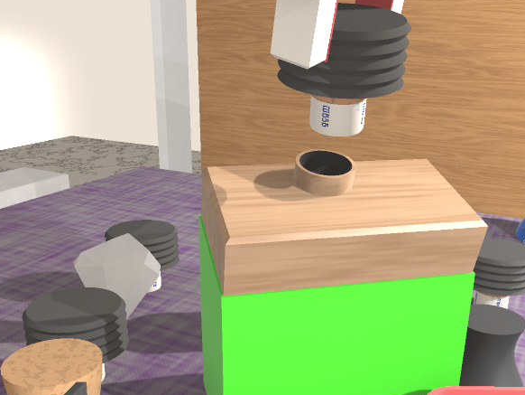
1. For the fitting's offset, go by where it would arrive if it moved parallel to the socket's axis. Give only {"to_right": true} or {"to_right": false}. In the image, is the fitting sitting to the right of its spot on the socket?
{"to_right": true}
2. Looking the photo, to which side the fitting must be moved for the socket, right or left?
Left
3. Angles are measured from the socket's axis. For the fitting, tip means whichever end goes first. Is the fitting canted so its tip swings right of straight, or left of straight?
Right
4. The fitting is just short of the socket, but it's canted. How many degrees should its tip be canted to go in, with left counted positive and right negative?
+4°
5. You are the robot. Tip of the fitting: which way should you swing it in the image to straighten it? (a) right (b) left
b
